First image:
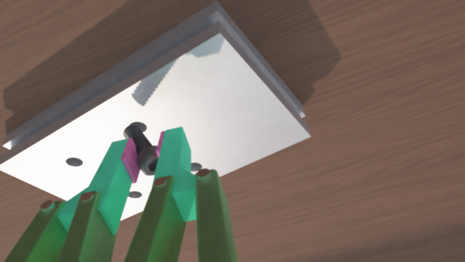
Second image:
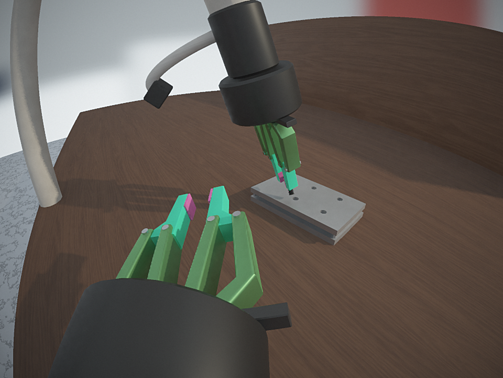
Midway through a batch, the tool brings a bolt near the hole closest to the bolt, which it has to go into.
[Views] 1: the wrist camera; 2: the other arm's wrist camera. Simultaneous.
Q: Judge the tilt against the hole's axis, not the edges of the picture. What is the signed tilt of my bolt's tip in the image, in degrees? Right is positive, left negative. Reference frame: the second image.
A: 19°

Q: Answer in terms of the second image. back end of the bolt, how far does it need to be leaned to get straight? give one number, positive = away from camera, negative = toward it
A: -24°

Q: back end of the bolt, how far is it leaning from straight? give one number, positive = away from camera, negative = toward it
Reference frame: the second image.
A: +24°

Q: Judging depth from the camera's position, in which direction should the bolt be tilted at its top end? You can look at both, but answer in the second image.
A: Toward the camera's position

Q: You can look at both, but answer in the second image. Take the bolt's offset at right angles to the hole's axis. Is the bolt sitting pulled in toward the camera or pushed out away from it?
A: Pulled in toward the camera, 3.9 mm.

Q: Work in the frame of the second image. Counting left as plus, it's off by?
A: 5.6 mm

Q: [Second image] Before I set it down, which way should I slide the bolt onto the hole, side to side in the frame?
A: Right

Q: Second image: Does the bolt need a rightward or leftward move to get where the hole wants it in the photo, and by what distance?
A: Rightward, 5.6 mm
